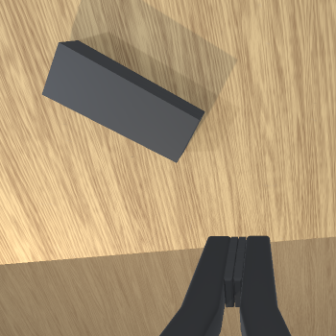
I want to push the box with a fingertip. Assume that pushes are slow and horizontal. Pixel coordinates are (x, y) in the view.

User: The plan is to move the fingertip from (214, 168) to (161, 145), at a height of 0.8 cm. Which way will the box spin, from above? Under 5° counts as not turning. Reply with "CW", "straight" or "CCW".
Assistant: CW
